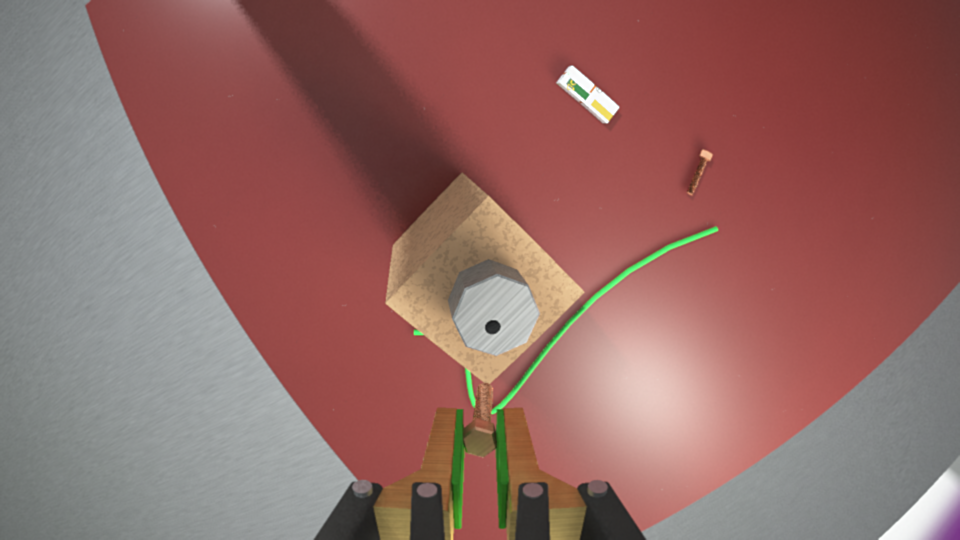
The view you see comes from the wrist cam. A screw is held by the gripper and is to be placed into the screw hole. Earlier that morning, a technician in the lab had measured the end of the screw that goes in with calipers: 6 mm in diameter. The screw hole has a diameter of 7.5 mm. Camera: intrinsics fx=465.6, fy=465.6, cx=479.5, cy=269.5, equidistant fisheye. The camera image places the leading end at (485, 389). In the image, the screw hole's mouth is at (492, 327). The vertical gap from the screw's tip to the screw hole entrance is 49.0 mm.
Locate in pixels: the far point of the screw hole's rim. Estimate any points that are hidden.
(495, 334)
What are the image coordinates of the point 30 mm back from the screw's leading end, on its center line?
(480, 428)
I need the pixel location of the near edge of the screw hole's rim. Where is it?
(490, 320)
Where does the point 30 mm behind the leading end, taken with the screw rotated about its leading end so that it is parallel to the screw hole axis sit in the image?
(500, 440)
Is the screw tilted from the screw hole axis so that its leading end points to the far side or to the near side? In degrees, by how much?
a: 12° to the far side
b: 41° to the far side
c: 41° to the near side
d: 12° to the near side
a
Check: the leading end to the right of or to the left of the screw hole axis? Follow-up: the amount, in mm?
Left, 11.4 mm
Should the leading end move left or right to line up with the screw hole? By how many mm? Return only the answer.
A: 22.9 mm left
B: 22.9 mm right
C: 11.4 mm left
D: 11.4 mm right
D
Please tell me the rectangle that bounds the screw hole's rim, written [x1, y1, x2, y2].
[484, 319, 500, 334]
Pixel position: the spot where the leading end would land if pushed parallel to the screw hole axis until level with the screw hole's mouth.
(468, 333)
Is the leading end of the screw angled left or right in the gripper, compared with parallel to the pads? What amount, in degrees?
Right, 3°
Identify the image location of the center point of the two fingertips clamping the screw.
(480, 431)
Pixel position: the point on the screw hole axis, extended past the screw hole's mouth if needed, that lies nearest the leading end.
(515, 382)
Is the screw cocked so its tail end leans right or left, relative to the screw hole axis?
Left
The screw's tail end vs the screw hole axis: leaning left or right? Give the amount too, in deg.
Left, 8°
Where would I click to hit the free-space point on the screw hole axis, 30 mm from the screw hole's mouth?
(505, 357)
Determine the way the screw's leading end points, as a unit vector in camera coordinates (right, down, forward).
[0.05, -0.16, 0.99]
